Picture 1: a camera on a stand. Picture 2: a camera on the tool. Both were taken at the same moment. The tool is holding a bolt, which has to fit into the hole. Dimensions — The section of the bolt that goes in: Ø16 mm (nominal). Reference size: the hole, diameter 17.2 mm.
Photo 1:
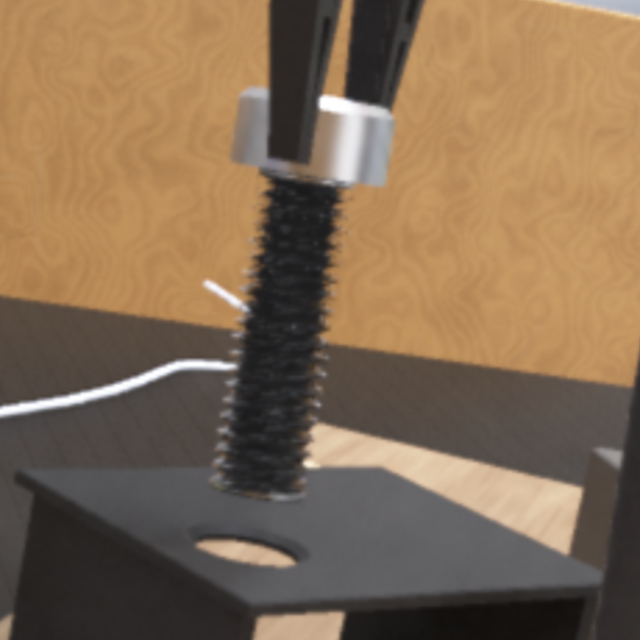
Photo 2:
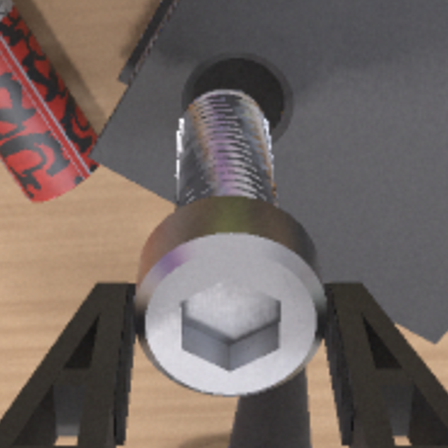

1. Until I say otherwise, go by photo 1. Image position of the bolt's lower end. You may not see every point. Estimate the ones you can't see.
(257, 492)

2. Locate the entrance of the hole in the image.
(248, 544)

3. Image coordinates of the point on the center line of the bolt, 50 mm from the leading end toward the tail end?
(306, 181)

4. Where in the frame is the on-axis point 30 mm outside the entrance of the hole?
(283, 365)

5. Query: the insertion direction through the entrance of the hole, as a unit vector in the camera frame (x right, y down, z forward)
[-0.20, 0.95, 0.22]

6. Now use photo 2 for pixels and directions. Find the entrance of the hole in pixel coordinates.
(237, 104)

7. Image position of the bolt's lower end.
(223, 129)

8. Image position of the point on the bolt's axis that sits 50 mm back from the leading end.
(228, 272)

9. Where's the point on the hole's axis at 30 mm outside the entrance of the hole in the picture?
(224, 186)

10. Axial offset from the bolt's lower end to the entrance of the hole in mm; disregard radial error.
9.2 mm

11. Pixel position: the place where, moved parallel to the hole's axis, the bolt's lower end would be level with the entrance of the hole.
(227, 106)

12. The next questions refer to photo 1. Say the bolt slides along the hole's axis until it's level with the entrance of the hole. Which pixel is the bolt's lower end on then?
(246, 547)

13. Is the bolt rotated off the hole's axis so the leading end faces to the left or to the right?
right

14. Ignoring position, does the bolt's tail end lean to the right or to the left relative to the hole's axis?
left

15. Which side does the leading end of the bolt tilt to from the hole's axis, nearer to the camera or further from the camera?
nearer

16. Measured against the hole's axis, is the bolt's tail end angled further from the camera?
yes

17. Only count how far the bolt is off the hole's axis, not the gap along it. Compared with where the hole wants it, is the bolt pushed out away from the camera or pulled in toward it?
Pulled in

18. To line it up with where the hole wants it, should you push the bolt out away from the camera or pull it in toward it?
Push out

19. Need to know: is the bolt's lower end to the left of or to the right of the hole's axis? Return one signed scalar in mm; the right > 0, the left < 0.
-0.1
